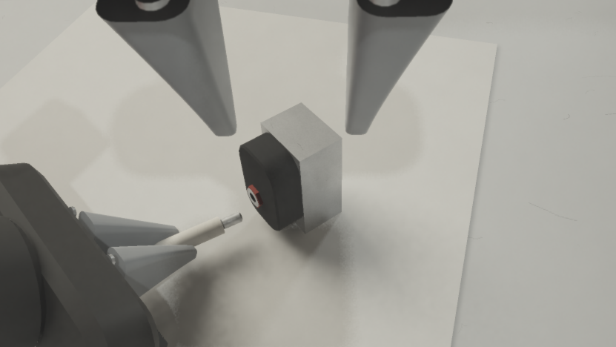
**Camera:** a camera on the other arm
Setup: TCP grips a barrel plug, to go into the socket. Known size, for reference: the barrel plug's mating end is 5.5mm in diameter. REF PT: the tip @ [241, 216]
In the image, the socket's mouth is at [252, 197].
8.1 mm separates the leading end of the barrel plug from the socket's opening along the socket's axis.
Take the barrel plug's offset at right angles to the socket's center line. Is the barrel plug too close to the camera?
No.
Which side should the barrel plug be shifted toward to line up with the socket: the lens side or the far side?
the lens side
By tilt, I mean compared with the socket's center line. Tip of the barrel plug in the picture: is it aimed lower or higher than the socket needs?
lower
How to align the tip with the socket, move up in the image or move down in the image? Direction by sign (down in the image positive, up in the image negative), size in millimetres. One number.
-5.3
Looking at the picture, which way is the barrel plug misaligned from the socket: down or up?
Down
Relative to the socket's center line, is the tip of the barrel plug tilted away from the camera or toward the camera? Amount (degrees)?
4.5 degrees toward
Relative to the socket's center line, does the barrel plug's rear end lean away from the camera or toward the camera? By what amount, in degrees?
4.5 degrees away
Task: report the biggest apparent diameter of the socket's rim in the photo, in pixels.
11
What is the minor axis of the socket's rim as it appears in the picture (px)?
3
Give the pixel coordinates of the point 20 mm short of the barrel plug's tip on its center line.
[204, 232]
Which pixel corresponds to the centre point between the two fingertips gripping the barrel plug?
[185, 241]
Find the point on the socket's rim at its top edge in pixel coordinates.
[250, 192]
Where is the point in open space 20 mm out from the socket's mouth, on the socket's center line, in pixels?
[218, 216]
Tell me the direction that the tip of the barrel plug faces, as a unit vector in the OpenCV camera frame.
[0.88, -0.38, 0.28]
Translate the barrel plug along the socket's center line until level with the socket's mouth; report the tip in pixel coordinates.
[254, 208]
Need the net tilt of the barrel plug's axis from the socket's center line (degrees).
7.4
